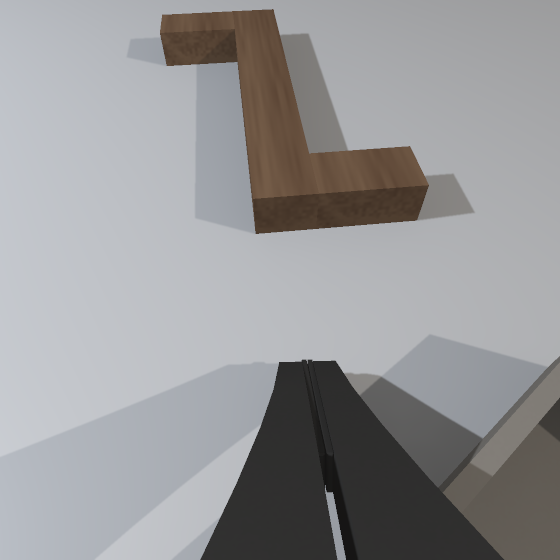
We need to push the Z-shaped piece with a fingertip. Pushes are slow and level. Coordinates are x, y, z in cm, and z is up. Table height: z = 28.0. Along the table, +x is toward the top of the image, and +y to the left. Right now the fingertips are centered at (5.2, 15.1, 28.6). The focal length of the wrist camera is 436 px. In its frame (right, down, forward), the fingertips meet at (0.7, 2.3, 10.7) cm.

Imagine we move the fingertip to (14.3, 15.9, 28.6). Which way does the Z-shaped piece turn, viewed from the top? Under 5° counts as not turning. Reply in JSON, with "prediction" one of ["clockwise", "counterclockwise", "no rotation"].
{"prediction": "no rotation"}

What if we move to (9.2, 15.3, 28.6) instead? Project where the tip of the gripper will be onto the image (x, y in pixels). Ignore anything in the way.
(297, 251)
